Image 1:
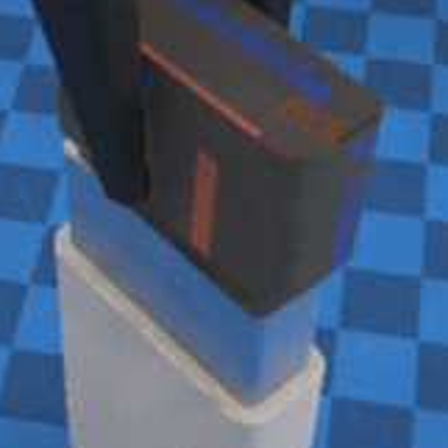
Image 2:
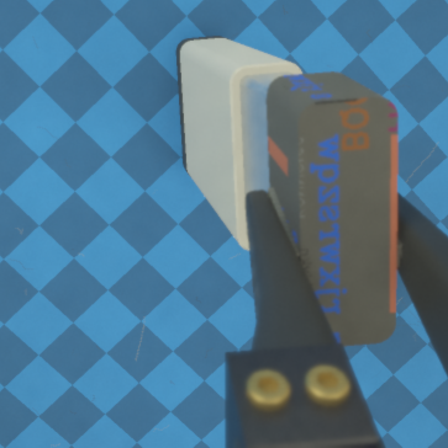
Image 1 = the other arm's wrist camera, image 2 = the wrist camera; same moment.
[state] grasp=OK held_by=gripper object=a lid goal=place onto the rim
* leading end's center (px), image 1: (199, 185)
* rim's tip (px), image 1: (188, 205)
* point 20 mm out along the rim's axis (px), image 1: (192, 117)
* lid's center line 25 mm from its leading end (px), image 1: (211, 58)
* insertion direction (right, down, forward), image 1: [0.01, 0.66, 0.75]
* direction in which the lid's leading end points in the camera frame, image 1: [-0.03, 0.72, 0.70]
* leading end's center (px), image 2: (310, 182)
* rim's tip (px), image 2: (299, 183)
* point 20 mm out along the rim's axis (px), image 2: (330, 209)
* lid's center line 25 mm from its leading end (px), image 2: (343, 221)
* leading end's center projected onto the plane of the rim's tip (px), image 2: (300, 174)
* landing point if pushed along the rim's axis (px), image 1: (198, 214)

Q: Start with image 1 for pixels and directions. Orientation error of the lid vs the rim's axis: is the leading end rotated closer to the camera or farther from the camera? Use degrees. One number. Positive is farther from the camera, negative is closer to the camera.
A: -4.6

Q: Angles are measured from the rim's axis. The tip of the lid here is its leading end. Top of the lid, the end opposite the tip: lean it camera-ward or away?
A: Camera-ward

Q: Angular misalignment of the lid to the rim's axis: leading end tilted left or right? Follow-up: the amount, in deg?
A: left, 2.0°

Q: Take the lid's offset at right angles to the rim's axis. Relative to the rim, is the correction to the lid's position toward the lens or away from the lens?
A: Away from the lens

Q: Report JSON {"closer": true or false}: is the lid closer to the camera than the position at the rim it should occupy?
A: {"closer": true}

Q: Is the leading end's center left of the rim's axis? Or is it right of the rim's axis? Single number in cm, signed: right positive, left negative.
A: +0.2
